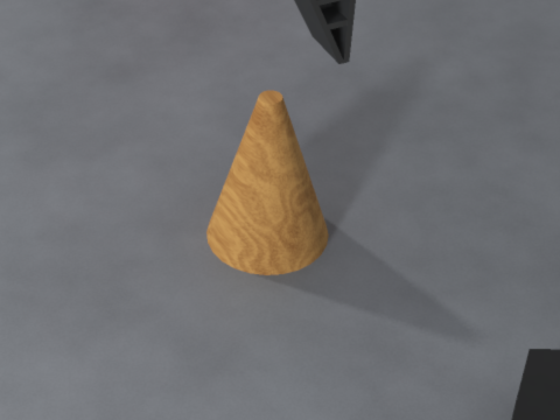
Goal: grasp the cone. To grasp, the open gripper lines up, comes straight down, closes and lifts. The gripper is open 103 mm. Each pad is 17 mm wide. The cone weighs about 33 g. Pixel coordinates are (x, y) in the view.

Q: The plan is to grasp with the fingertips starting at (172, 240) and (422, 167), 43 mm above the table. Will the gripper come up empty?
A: Yes
